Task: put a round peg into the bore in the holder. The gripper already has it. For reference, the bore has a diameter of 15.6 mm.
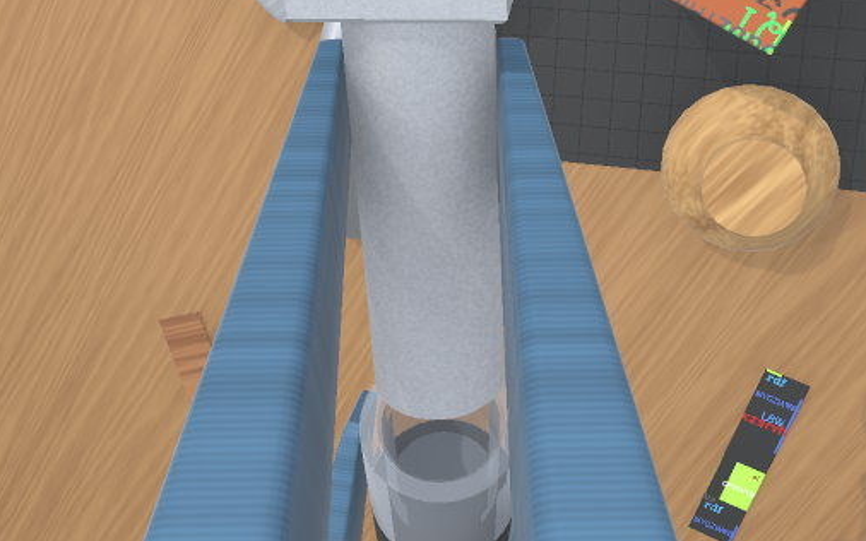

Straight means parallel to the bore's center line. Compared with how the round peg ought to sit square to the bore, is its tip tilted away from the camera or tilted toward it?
Toward it
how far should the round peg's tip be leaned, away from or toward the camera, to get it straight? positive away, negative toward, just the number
+20°
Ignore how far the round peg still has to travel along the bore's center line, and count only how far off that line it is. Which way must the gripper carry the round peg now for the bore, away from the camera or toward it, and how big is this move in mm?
Away from the camera, 2 mm.
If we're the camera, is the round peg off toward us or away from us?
toward us
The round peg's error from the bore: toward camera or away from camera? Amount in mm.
Toward camera, 2 mm.
